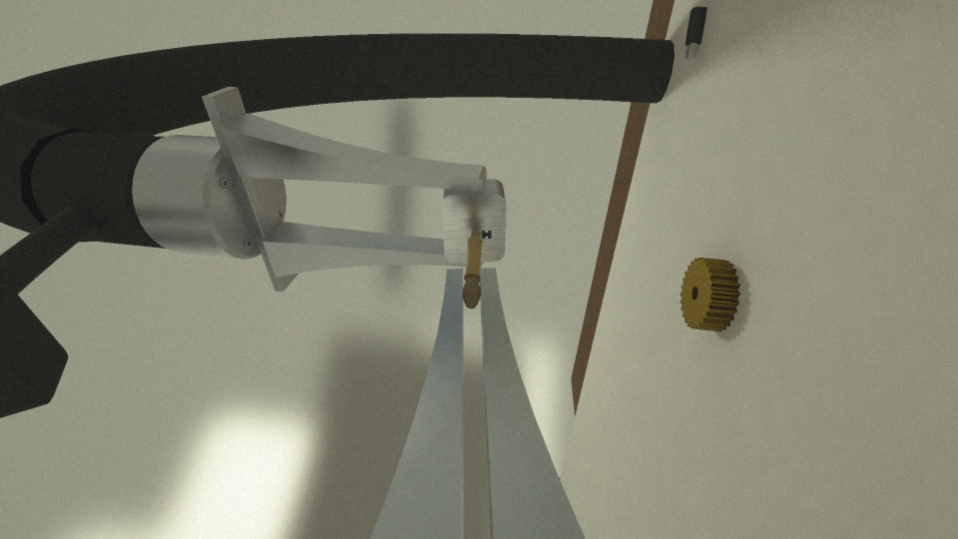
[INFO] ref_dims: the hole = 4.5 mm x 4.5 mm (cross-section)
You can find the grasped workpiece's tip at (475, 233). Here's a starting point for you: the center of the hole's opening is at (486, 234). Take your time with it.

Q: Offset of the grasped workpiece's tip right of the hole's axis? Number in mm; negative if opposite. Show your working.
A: Tip at (475, 233), hole at (486, 234)
Gap along the axis ≈ 0.3 mm
Pushed straight in, it lands at (475, 233)
Its miss has a component of 10.8 px left
Scale that way ≈ 2.13 px/mm
Offset = 10.8 / 2.13 = 5.1 mm
Final answer: -5.1
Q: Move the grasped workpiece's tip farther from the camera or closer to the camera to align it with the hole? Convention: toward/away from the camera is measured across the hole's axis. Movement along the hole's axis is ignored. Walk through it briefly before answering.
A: Tip at (475, 233), hole at (486, 234)
Gap along the axis ≈ 0.3 mm
Pushed straight in, it lands at (475, 233)
Its miss has a component of 2.2 px closer to the camera
Scale that way ≈ 1.81 px/mm
Offset = 2.2 / 1.81 = 1.2 mm
Final answer: Farther
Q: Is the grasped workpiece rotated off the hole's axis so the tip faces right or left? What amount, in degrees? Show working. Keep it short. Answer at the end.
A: Tip at (475, 233)
50 mm back along its center line: (470, 305)
If it were straight, that would be at (478, 303)
The difference has a component of 7.9 px left
At about 2.67 px/mm, that's 7.9 / 2.67 = 3.0 mm
Its rear end leans asin(3.0 / 50) = 3° that way, so its tip points right
Final answer: 3° right
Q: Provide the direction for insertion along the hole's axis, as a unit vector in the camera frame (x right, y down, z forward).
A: [-0.03, -0.59, 0.80]
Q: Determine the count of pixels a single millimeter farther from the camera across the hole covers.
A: 1.8
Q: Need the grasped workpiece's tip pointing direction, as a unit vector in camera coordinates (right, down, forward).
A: [0.03, -0.60, 0.80]
